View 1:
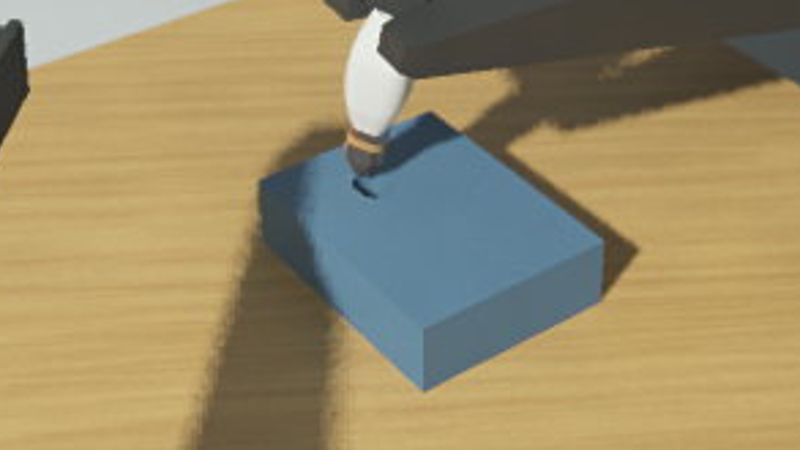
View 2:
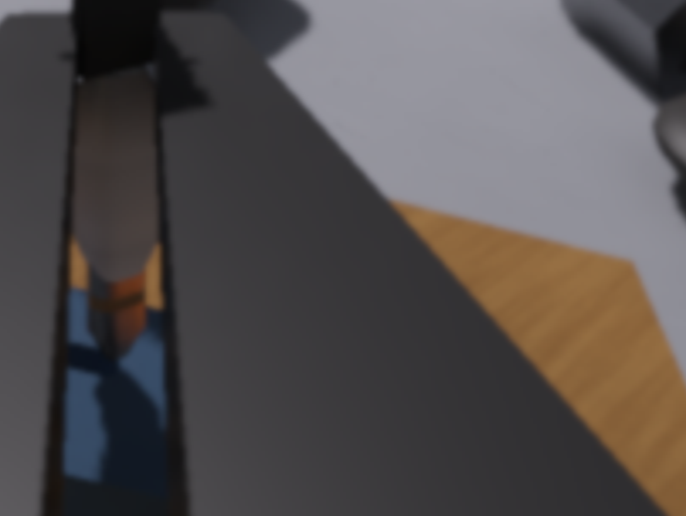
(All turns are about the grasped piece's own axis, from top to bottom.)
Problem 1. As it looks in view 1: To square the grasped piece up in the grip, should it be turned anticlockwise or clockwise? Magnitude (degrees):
31° clockwise
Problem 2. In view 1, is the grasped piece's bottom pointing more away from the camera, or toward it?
away
